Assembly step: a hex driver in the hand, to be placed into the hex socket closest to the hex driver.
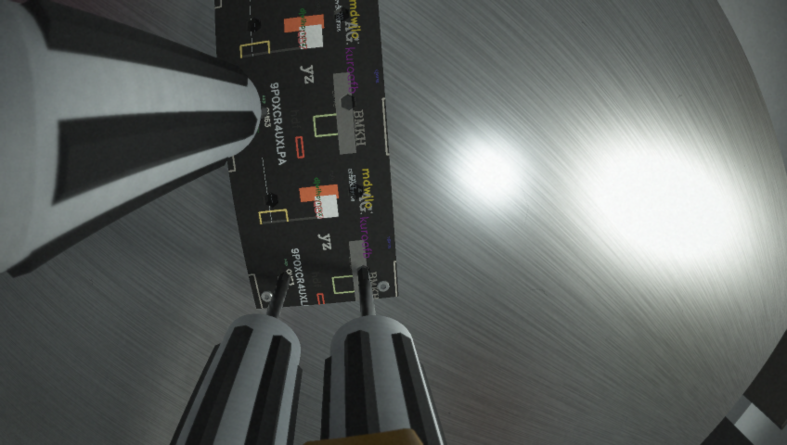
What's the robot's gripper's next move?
Roll the hex driver 10° clockwise, as seen from its rear end. Then push it straight in.
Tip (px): (363, 272)
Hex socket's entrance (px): (363, 272)
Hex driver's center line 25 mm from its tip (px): (367, 307)
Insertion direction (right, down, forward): [-0.10, -0.28, 0.95]
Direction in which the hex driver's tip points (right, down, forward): [-0.10, -0.28, 0.96]
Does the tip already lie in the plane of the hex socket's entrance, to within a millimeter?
Yes
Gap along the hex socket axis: 0.2 mm
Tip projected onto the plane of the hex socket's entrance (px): (363, 272)
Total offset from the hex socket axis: 0.0 mm
